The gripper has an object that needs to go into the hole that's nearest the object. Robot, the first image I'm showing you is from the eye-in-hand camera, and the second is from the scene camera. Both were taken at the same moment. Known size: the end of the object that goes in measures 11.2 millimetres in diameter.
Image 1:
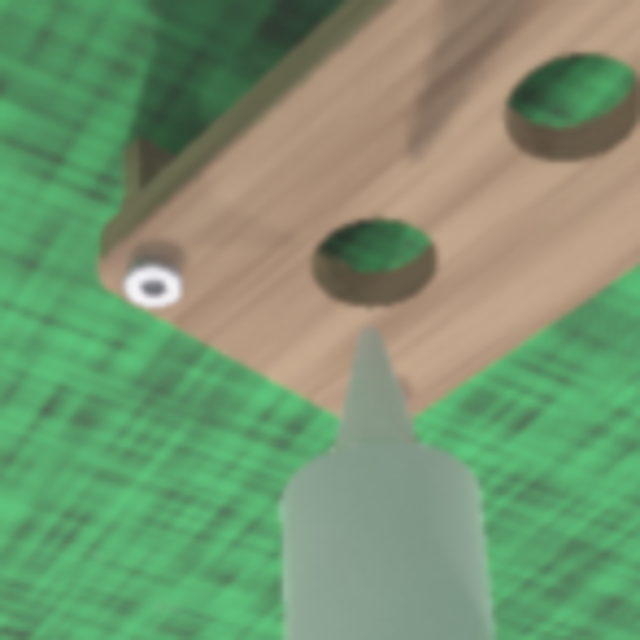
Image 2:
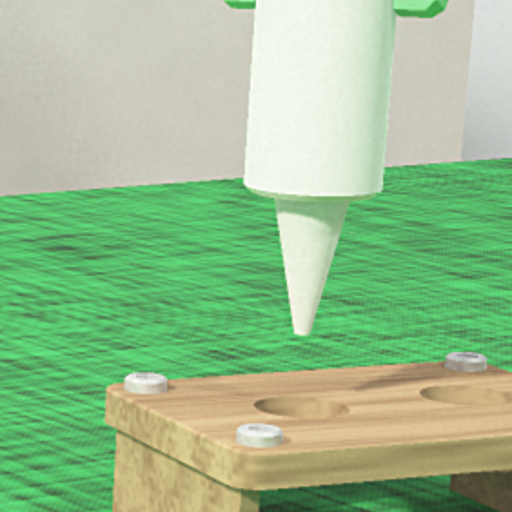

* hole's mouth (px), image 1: (374,264)
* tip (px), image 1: (369,334)
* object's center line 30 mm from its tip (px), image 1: (385,573)
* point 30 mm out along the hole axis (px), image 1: (389,488)
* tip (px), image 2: (302,333)
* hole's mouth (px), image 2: (301,407)
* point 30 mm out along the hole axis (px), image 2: (316,203)
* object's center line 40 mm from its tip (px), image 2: (322,55)
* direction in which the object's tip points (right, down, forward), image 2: [-0.02, 0.95, 0.30]
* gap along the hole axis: 11 mm
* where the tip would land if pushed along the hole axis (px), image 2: (296,405)
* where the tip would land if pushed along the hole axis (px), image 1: (364,257)
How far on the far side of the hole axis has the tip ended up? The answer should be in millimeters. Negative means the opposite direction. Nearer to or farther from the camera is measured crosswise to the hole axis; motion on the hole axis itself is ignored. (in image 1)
-1
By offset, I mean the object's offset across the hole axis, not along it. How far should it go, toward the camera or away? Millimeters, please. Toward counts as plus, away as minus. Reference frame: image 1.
-1 mm
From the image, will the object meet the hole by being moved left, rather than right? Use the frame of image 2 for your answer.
No
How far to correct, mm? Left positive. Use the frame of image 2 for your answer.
-1 mm
